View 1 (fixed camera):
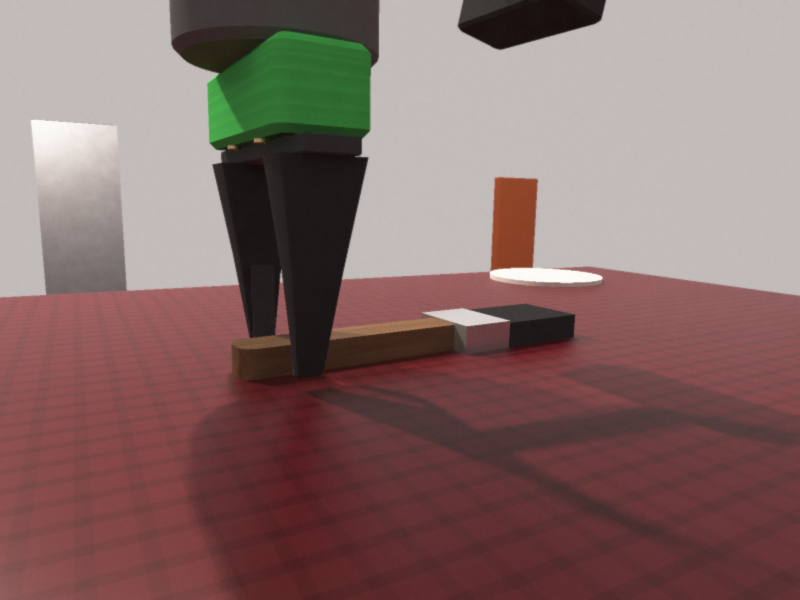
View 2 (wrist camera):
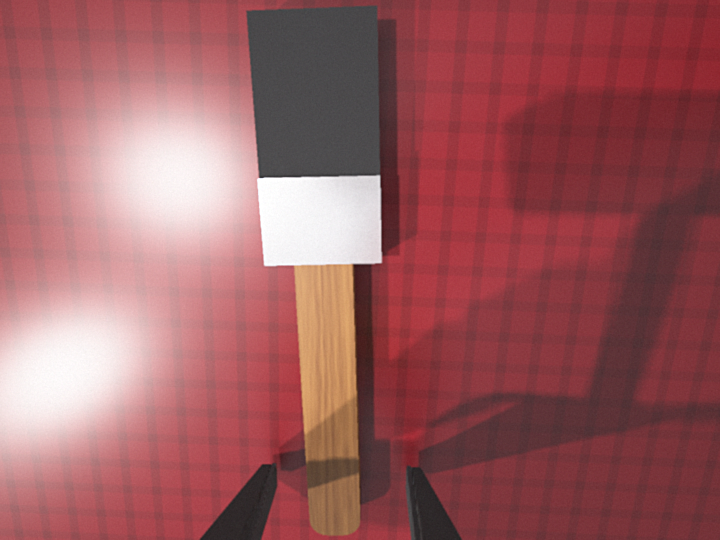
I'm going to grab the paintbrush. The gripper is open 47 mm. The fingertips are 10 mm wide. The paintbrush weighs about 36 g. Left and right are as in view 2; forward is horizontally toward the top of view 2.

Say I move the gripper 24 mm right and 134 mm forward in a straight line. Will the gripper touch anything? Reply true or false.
true
